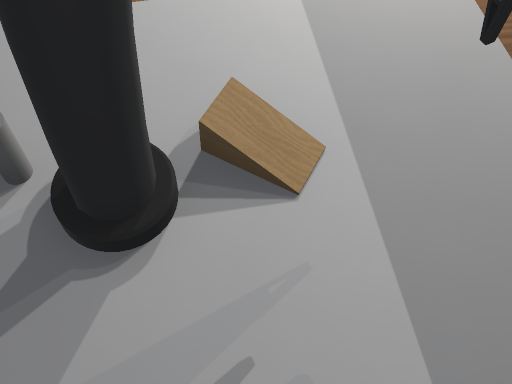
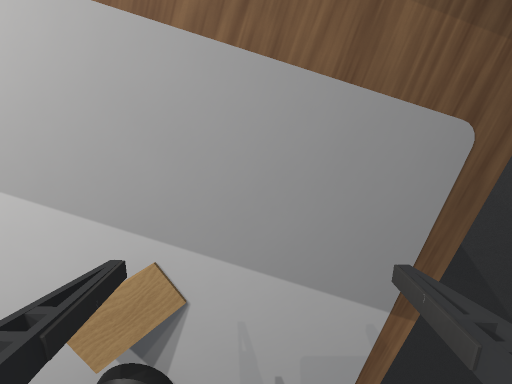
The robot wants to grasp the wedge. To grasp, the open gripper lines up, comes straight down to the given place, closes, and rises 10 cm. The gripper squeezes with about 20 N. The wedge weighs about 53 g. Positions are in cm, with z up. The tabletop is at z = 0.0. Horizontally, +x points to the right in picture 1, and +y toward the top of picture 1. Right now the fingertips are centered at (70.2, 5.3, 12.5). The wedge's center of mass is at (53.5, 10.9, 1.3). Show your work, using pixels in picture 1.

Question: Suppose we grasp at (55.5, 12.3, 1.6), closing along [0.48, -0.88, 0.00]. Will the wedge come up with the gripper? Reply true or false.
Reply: Open fingertips: (245, 75) and (308, 164)
Their height above the table: 1.6 cm
Way in: clear.
The fingers overlap it by 0.9 cm from their tips.
They meet a corner or a slope.
That's too steep for friction to hold.
Answer: false
